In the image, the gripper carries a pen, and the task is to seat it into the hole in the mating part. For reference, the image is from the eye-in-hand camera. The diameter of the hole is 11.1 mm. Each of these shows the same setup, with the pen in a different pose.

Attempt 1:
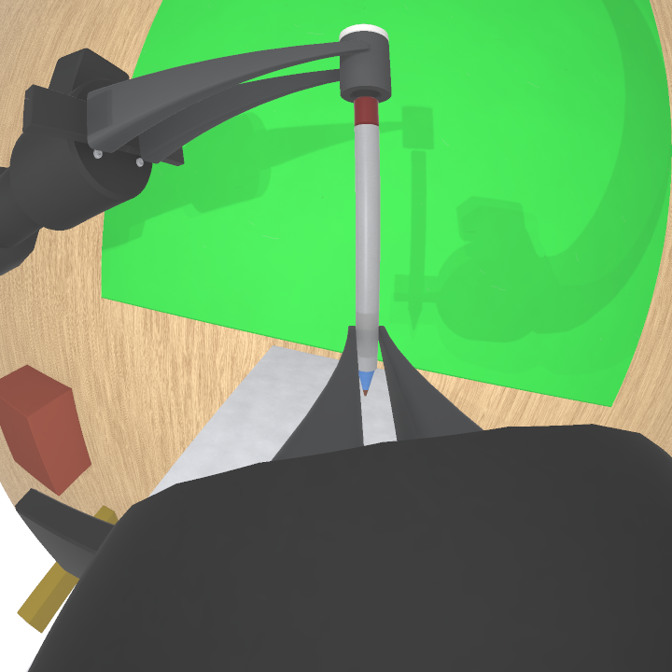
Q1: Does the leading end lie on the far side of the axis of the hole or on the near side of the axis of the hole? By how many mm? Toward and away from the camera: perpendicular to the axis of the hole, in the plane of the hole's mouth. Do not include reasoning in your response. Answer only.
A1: 0.0 mm
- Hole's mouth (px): (365, 95)
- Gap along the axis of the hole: 2.0 mm

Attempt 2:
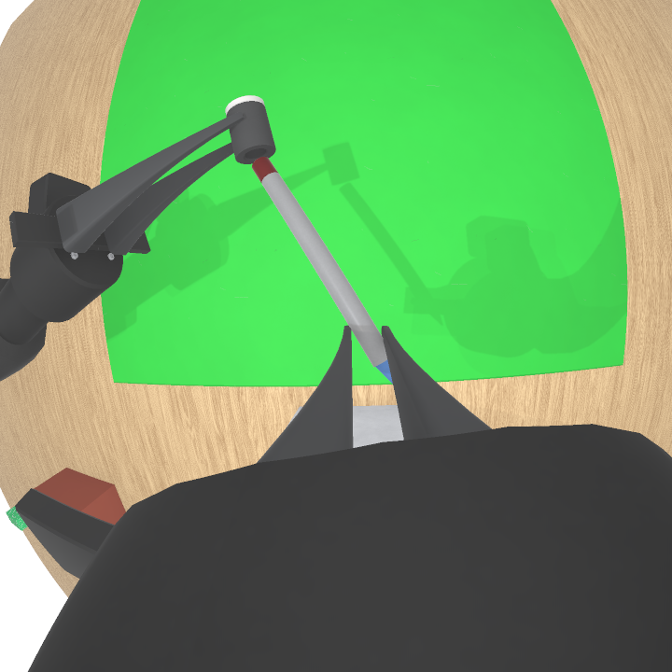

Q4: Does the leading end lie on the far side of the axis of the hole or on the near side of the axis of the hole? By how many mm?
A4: Far side, 5.3 mm
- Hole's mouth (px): (255, 154)
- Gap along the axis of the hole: 2.4 mm

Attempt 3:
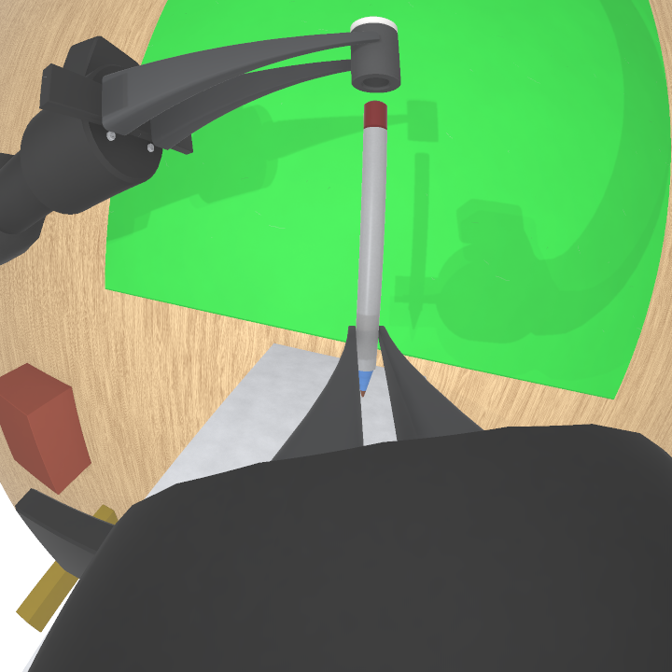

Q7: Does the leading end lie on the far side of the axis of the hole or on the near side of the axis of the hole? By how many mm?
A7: Far side, 1.5 mm
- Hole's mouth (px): (376, 84)
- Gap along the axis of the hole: 9.7 mm

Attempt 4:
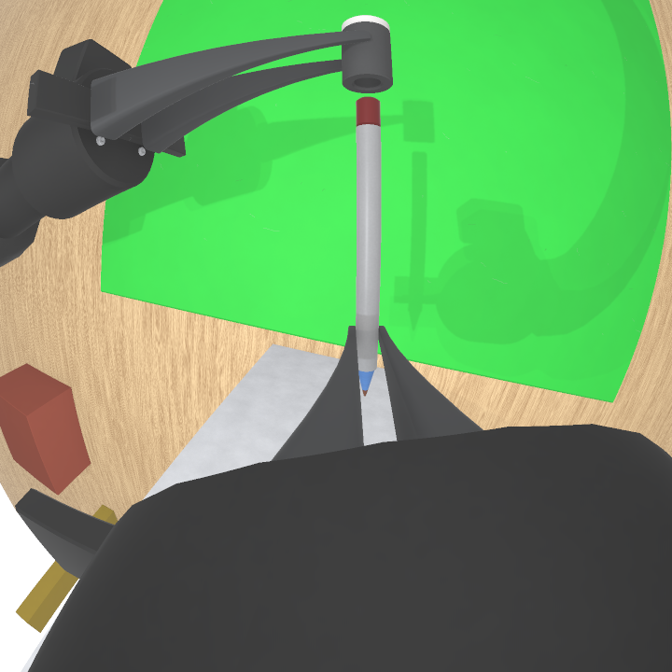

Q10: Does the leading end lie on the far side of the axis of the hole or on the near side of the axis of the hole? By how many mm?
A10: 0.0 mm
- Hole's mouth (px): (367, 84)
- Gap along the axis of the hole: 7.9 mm
